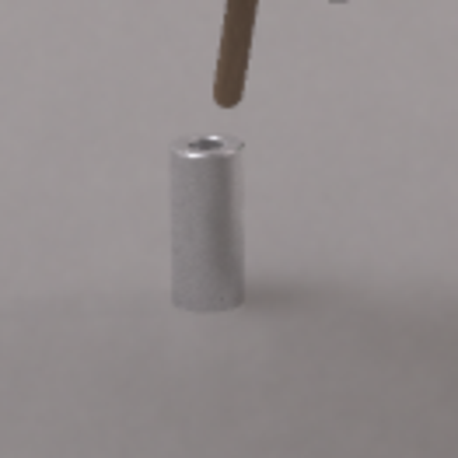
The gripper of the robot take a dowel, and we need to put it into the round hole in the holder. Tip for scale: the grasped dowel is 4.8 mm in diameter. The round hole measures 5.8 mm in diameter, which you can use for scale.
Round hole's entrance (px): (206, 143)
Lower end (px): (226, 104)
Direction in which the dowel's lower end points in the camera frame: [-0.05, 0.66, 0.75]
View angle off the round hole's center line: 72.2 degrees
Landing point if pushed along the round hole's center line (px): (226, 145)

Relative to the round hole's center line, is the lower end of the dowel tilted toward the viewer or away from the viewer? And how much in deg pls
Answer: 20.7 degrees away

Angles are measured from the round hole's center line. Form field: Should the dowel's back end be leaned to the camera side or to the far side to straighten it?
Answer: The back end should be leaned 20.7° to the far side.

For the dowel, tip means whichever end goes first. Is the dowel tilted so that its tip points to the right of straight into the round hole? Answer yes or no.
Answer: no

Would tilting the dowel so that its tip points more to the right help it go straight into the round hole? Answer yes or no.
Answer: yes

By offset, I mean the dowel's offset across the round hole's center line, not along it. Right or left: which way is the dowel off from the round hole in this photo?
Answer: It's off to the right.

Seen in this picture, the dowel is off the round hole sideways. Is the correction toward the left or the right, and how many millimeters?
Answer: Toward the left, 3.0 mm
